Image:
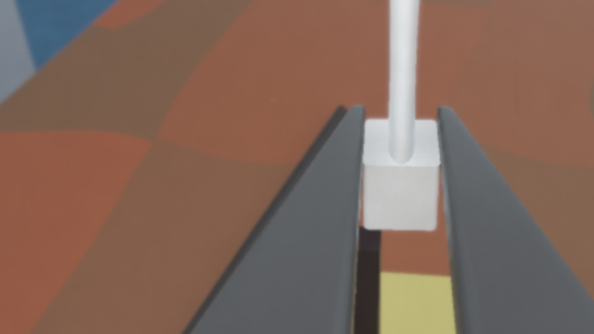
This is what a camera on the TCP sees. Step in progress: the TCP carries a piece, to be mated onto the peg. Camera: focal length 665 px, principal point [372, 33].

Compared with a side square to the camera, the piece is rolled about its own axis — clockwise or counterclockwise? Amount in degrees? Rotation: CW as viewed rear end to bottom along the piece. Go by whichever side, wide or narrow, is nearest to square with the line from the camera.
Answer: counterclockwise, 2 deg
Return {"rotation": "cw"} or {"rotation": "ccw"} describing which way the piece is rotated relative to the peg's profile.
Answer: {"rotation": "ccw"}
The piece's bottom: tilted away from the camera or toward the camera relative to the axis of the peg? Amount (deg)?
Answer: 0 deg
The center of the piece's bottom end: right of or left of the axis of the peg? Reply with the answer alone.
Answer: right
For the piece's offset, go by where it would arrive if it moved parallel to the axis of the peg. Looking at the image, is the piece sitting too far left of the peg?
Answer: No
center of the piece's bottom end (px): [399, 205]
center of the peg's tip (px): [364, 238]
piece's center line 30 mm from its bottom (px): [403, 58]
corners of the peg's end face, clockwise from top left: [350, 225], [381, 227], [379, 251], [347, 249]
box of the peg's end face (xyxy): [347, 225, 381, 251]
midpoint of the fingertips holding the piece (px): [401, 115]
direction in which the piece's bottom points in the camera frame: [0.00, 0.87, 0.48]
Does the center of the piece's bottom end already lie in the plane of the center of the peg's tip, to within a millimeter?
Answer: no
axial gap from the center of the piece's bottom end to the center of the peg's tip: 8.5 mm
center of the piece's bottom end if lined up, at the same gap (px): [364, 203]
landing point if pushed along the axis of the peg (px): [398, 240]
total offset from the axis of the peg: 6.1 mm
